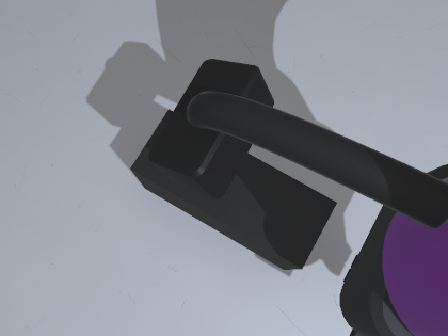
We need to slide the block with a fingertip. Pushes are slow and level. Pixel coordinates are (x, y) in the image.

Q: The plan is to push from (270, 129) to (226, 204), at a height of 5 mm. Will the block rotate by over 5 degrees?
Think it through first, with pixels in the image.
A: In the image, it goes mostly down.
The center of mass is at (229, 194). Projected to the push's height, it's at (228, 200).
The push's line passes through the center of mass.
Pushing down, through the center of mass, slides it with almost no turn.
Answer: No
